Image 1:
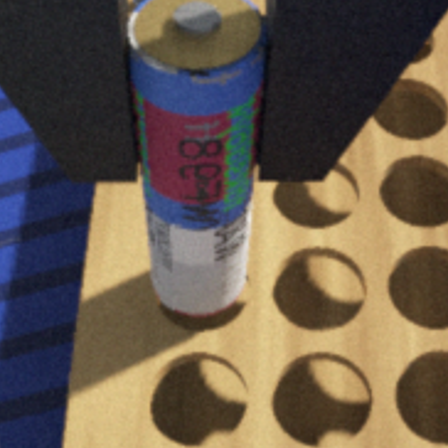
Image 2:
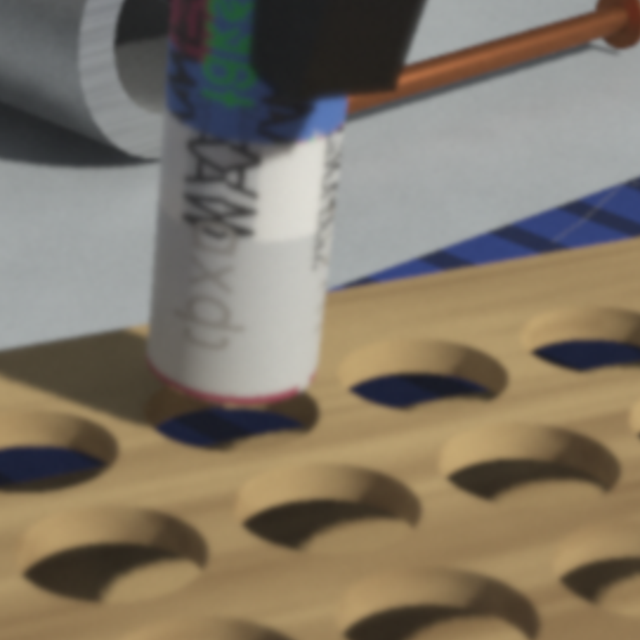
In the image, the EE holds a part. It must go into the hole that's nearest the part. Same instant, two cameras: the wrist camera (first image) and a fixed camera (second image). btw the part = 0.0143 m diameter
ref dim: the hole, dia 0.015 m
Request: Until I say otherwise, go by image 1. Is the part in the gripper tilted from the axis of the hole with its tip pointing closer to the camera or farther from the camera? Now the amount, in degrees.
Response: Closer, 1 degree
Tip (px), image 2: (231, 365)
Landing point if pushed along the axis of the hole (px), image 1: (200, 288)
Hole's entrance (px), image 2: (232, 411)
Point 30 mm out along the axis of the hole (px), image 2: (235, 68)
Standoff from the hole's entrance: 4.2 mm
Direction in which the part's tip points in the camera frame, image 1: [0.01, 0.55, 0.83]
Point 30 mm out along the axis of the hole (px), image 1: (182, 178)
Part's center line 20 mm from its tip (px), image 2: (251, 144)
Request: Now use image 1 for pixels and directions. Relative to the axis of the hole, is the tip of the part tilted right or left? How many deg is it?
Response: Left, 5 degrees
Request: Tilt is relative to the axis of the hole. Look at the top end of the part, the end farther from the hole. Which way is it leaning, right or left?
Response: Right
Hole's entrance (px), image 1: (202, 288)
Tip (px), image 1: (198, 276)
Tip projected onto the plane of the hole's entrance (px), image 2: (230, 410)
